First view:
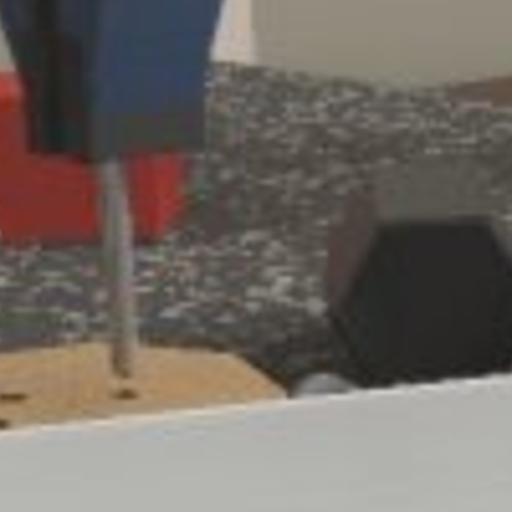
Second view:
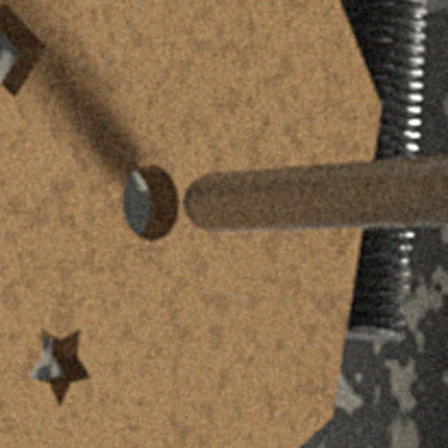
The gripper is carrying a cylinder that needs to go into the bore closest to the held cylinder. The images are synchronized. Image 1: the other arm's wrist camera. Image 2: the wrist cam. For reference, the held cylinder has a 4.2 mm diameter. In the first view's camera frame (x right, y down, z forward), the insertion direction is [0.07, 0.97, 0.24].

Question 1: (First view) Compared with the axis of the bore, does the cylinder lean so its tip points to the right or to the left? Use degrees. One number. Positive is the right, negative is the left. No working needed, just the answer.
0
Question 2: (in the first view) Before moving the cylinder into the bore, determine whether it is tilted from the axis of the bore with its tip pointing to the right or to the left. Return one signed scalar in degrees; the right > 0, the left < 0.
0
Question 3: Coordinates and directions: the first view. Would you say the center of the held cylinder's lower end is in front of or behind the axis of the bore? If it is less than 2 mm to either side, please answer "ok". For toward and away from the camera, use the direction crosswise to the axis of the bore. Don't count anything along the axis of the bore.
ok
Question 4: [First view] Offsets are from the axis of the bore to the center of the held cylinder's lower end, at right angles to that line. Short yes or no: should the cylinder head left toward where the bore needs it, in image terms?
Yes
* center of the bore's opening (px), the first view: (120, 395)
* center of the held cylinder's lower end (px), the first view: (125, 377)
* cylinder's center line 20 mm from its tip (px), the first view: (116, 246)
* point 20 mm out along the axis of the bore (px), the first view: (112, 264)
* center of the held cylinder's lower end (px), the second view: (191, 203)
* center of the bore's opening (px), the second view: (151, 202)
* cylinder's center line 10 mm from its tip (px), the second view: (323, 196)
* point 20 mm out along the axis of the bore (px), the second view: (430, 185)
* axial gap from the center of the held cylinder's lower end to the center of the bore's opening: 3 mm
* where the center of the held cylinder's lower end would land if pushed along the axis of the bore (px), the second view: (159, 205)
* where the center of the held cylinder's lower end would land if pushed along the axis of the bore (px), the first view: (126, 394)
